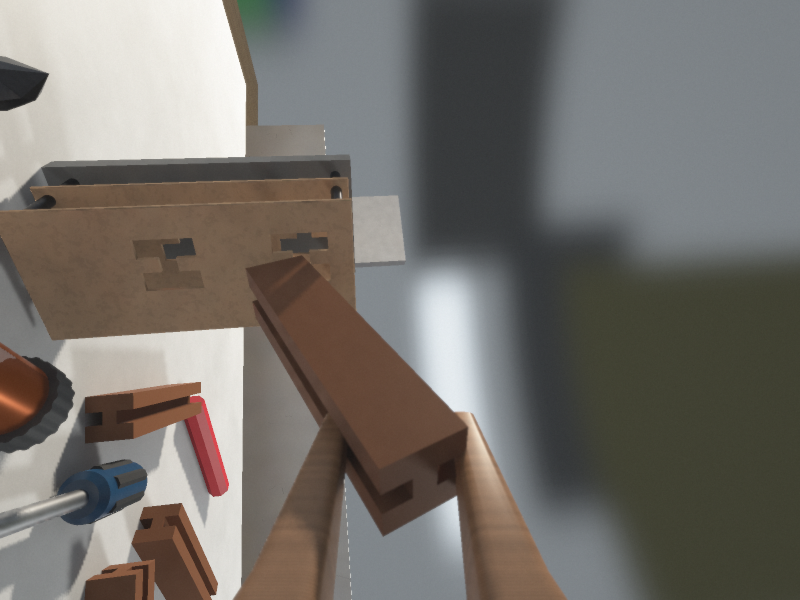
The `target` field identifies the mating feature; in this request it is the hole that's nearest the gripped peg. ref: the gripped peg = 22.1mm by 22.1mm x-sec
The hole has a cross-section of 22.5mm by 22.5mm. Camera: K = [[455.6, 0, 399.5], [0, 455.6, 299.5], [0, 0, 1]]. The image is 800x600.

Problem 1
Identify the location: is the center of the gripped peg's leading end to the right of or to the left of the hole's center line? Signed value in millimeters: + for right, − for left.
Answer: -7

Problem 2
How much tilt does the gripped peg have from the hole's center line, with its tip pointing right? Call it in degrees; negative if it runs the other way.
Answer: -21

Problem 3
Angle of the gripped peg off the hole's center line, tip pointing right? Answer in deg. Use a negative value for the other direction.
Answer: -21

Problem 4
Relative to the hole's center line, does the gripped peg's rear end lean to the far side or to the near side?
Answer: Near side

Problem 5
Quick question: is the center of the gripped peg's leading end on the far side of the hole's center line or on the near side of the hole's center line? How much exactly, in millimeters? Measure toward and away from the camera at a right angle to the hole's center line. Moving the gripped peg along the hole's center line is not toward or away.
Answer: 8 mm to the far side

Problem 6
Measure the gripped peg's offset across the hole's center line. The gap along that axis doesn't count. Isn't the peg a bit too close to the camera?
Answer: No

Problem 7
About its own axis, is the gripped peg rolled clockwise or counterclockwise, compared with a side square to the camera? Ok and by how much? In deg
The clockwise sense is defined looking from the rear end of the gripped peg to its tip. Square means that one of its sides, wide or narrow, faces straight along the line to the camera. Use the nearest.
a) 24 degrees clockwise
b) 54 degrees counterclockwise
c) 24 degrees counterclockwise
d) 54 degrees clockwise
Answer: a

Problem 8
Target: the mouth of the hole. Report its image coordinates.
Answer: x=301, y=258

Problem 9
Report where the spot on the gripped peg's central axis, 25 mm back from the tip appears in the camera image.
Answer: x=300, y=315

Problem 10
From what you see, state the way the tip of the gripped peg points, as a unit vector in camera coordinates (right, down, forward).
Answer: [-0.50, -0.43, 0.75]

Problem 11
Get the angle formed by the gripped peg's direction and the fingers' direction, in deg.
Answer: 30

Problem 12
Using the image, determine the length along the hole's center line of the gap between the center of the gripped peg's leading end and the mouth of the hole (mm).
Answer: 11

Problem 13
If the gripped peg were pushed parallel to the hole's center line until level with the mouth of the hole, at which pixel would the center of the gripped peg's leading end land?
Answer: x=280, y=273
